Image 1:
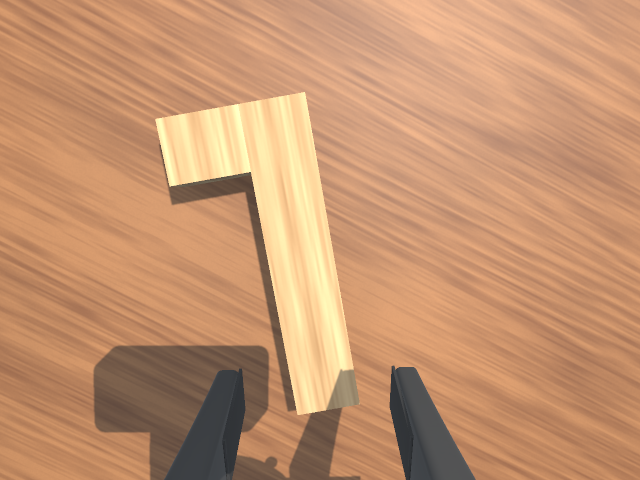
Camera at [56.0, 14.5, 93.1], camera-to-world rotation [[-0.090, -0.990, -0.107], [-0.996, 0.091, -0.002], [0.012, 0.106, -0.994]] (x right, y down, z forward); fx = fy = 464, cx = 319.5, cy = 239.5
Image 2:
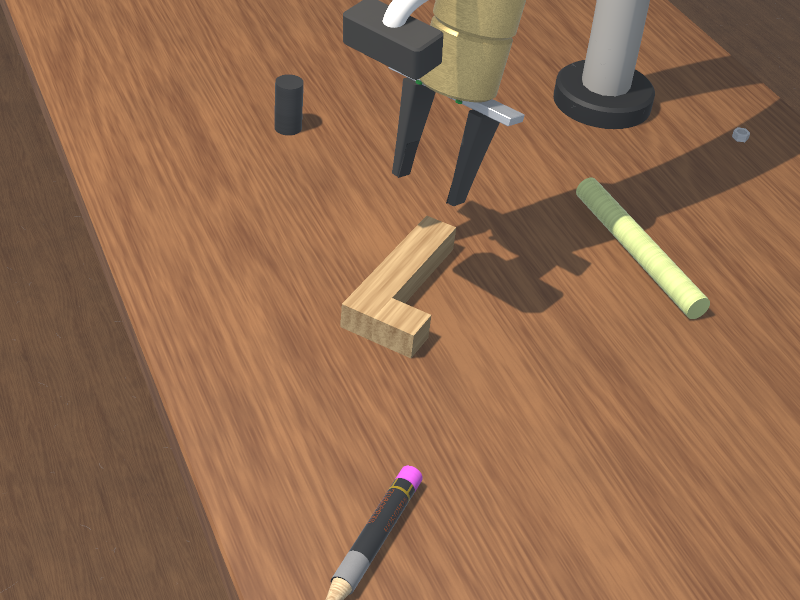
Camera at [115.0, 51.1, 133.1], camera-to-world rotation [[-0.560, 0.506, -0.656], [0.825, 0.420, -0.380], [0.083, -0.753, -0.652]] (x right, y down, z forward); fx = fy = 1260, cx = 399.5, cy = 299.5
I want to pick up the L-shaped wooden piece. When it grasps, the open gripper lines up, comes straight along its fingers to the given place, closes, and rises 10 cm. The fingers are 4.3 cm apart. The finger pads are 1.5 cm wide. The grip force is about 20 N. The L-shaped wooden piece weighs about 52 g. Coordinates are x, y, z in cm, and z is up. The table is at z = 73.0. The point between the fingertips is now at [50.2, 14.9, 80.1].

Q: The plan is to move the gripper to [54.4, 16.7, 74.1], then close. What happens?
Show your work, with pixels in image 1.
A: Open fingertips: [211, 234] and [315, 232]
Their height above the table: 1.1 cm
Way in: a finger hits the L-shaped wooden piece at [317, 260].
Answer: A finger hits the L-shaped wooden piece on the way in.

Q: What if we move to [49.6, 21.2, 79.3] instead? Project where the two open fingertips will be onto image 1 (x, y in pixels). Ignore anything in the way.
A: [47, 417] and [187, 414]

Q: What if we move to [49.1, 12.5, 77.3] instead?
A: [327, 381] and [448, 379]

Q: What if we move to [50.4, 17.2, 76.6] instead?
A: [194, 351] and [311, 349]

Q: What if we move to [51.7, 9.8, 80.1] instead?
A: [415, 325] and [563, 322]

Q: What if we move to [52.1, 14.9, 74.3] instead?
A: [260, 286] and [364, 284]
